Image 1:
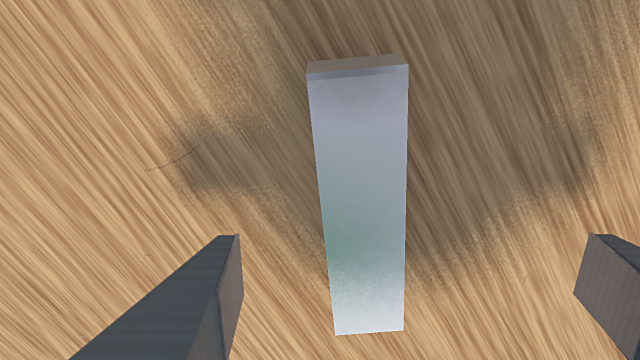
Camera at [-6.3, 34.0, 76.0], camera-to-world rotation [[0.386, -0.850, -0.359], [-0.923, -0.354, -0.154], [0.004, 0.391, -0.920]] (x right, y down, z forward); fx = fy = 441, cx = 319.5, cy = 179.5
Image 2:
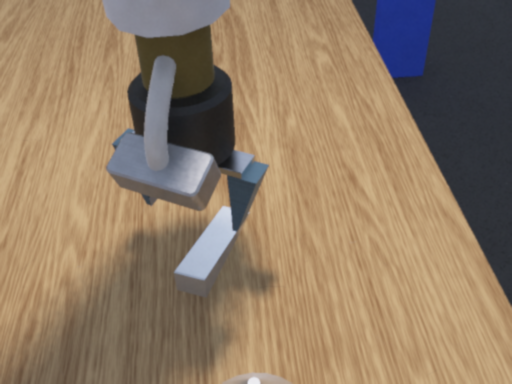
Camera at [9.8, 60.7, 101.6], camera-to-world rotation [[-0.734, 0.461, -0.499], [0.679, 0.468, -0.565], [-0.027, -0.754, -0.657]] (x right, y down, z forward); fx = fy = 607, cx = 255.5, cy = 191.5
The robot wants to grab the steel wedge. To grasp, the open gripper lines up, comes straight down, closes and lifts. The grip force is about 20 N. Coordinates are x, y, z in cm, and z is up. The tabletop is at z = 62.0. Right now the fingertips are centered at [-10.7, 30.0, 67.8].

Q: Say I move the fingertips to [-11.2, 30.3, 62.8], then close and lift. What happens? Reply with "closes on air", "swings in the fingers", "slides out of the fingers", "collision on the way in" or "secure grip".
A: secure grip

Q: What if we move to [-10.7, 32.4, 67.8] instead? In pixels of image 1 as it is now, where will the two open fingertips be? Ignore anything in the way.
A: [134, 228] and [486, 226]

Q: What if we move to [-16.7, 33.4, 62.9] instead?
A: [117, 288] and [325, 287]

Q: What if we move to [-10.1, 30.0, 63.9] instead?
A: [268, 177] and [520, 176]

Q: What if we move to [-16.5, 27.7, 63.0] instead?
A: [269, 332] and [467, 331]
